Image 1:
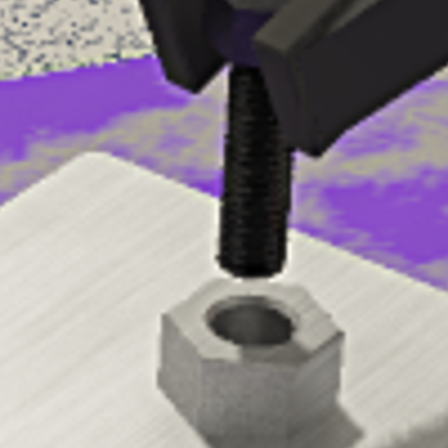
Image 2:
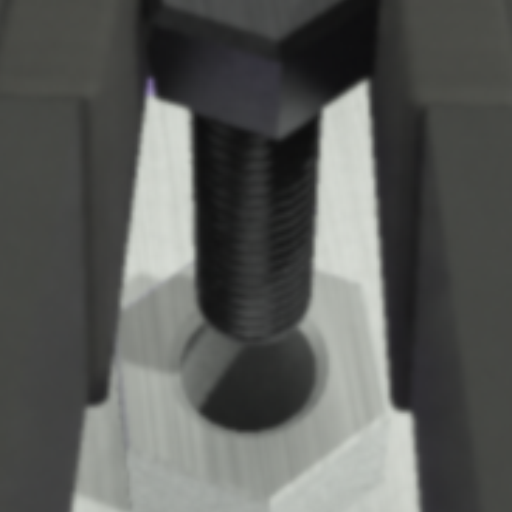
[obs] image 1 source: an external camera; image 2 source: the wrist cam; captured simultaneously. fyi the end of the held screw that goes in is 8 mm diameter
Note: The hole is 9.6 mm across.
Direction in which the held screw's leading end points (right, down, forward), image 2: [-0.01, 0.65, 0.76]
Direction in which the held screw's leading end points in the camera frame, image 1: [-0.10, 0.79, 0.60]
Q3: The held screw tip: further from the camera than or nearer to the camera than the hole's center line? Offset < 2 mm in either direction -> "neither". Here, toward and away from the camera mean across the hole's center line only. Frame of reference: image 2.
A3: neither
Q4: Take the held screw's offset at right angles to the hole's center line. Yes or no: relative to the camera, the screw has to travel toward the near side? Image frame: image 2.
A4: Yes
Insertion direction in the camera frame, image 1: [-0.10, 0.79, 0.61]
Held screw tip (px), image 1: (250, 263)
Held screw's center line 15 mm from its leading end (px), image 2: (255, 167)
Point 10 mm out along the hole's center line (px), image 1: (259, 244)
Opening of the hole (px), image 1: (253, 320)
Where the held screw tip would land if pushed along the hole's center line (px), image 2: (252, 352)
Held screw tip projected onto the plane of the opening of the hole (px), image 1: (246, 322)
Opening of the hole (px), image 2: (248, 363)
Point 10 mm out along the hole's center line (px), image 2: (248, 287)
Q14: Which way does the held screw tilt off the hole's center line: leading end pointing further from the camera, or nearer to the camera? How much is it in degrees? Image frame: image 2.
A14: 0 degrees
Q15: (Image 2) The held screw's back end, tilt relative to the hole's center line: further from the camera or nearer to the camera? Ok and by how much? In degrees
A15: 0 degrees
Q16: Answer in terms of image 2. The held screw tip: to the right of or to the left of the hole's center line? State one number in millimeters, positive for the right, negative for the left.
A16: 0.3
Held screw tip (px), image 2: (253, 294)
